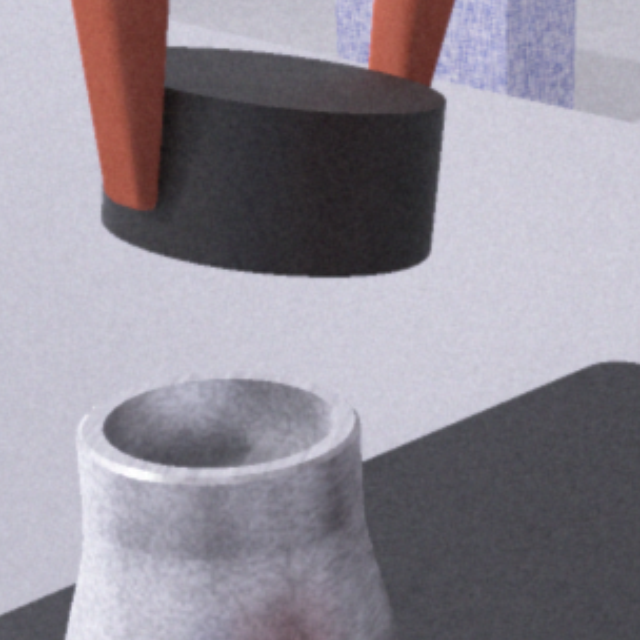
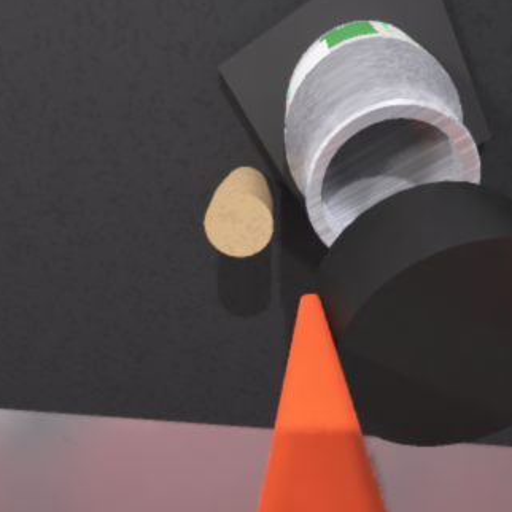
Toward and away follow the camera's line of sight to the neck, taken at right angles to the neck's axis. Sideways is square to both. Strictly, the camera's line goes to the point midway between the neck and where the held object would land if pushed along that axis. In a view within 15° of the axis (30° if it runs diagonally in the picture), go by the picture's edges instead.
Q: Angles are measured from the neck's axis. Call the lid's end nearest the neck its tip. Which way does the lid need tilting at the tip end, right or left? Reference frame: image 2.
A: Right
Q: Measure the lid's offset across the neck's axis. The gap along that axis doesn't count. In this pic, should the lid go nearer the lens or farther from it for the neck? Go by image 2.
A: Nearer
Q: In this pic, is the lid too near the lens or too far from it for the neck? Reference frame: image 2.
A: Too far
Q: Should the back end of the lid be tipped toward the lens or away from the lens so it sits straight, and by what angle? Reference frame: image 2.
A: Toward the lens, 5°
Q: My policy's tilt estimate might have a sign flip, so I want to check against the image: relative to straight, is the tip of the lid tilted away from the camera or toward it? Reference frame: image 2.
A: The tip is tilted toward the camera.
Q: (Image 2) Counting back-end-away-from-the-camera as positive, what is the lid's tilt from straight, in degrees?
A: 5 degrees
